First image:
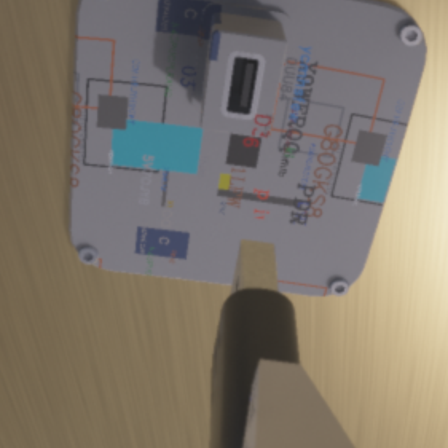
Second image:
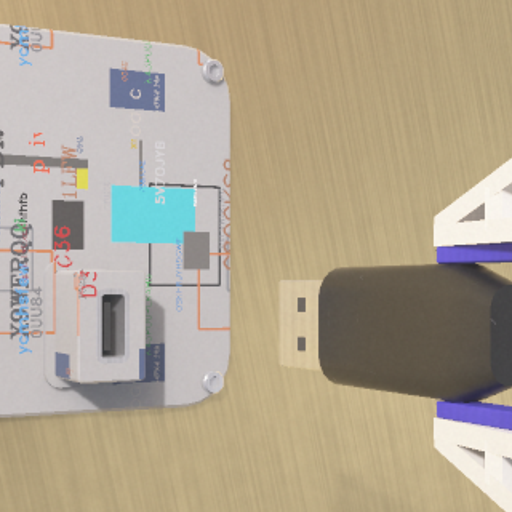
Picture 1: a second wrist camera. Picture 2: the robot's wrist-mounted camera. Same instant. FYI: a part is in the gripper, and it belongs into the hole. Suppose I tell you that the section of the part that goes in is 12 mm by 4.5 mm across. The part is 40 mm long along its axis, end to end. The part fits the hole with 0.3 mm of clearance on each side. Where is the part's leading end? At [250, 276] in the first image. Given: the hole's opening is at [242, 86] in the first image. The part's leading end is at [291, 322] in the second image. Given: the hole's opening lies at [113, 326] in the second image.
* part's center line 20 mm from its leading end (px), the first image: [253, 379]
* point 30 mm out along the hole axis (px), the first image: [247, 151]
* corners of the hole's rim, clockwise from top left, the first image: [234, 55], [259, 59], [250, 115], [225, 111]
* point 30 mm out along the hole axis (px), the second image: [183, 332]
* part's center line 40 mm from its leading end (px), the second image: [511, 335]
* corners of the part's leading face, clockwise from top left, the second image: [278, 280], [304, 280], [304, 364], [278, 365]
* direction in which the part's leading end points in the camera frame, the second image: [-0.42, 0.00, 0.91]
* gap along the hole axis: 62.3 mm
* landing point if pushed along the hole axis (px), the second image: [113, 312]
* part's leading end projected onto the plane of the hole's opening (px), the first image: [240, 97]
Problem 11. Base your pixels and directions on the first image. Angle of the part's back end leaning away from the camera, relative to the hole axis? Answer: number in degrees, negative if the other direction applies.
0
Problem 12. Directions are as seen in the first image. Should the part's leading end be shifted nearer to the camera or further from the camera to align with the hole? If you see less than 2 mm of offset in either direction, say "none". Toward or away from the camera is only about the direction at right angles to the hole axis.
nearer
